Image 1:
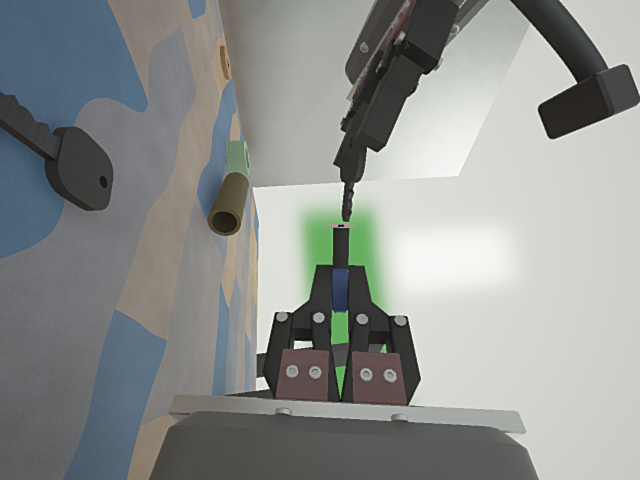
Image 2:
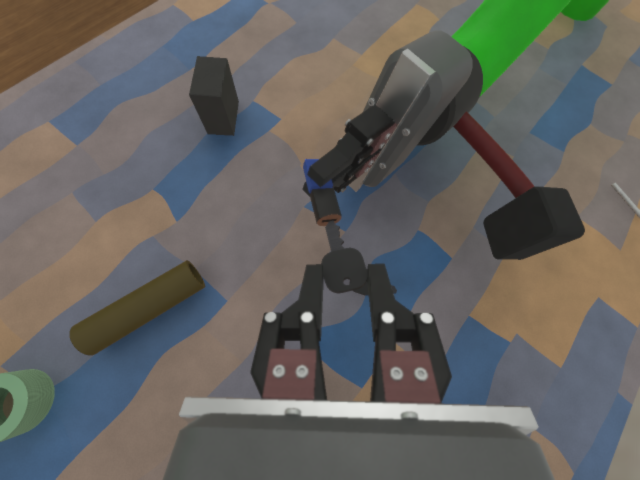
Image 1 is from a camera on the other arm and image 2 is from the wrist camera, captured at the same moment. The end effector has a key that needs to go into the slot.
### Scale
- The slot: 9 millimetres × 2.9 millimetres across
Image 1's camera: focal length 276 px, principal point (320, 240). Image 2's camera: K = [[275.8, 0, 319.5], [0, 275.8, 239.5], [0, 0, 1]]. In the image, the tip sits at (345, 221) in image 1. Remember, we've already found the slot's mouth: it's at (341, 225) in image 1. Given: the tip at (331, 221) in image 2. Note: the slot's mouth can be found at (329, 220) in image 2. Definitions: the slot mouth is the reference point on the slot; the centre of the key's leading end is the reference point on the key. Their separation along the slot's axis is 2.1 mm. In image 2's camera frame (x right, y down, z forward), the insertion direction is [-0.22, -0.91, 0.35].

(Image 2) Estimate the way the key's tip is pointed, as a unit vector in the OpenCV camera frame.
[-0.21, -0.88, 0.43]
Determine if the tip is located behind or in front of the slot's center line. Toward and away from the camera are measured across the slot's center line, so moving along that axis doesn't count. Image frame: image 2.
in front
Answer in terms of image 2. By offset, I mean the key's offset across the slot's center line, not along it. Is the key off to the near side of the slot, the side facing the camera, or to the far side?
near
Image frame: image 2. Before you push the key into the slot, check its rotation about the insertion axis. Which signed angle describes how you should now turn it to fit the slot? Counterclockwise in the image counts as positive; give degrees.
-20.1°
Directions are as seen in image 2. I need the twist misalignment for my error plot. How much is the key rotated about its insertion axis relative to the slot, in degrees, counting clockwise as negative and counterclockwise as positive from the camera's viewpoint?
20.1°
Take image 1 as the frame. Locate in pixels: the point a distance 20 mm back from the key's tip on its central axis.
(350, 178)
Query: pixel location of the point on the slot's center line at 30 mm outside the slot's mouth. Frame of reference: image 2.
(342, 270)
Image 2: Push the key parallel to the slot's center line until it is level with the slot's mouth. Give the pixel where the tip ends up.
(330, 218)
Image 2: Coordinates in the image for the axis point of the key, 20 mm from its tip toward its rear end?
(339, 254)
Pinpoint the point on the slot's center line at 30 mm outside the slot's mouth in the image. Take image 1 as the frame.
(342, 160)
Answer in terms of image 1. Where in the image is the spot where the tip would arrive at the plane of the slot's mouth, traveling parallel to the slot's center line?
(345, 225)
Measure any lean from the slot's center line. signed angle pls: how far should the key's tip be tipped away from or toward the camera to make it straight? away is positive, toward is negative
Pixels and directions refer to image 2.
-5.2°
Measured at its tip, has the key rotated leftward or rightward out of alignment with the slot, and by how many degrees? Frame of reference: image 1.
Leftward, 4.7°
